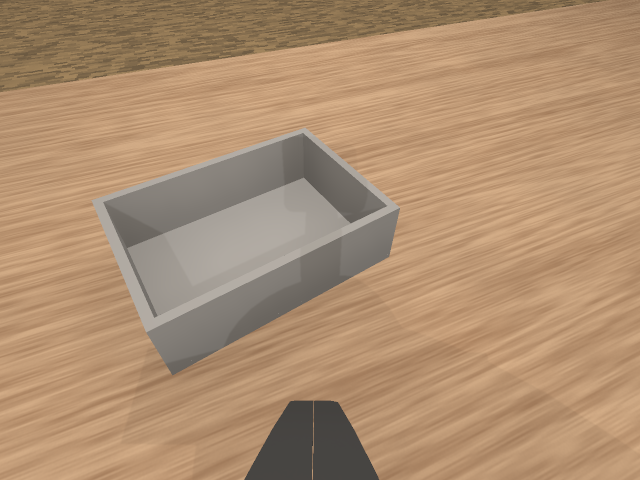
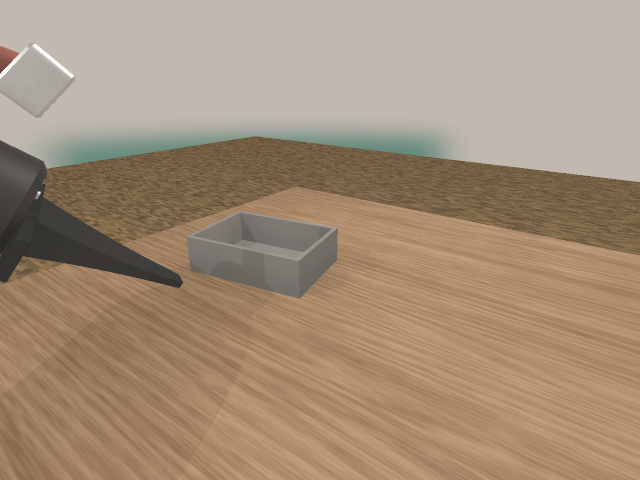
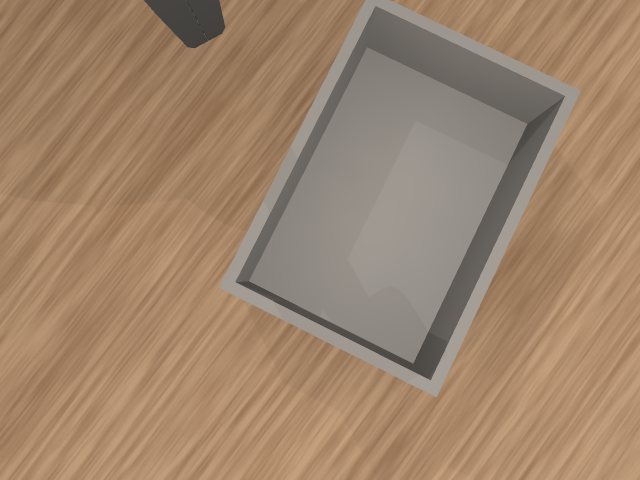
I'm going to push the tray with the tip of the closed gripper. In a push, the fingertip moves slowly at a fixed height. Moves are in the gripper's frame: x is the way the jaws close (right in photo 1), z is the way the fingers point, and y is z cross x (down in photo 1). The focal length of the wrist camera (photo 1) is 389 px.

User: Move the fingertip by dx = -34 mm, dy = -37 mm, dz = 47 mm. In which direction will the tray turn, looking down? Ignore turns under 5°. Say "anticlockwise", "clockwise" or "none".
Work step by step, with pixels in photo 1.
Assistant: The push goes from (313, 406) to (237, 263).
In photo 1, it goes mostly up.
The center of mass is at (251, 237). Projected to the push's height, it's at (249, 224).
The push's line passes left of the center of mass.
Pushing up, left of the center of mass, turns it clockwise.
Answer: clockwise

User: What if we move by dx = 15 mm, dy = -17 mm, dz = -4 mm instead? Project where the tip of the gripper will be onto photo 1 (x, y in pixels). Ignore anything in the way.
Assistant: (363, 362)
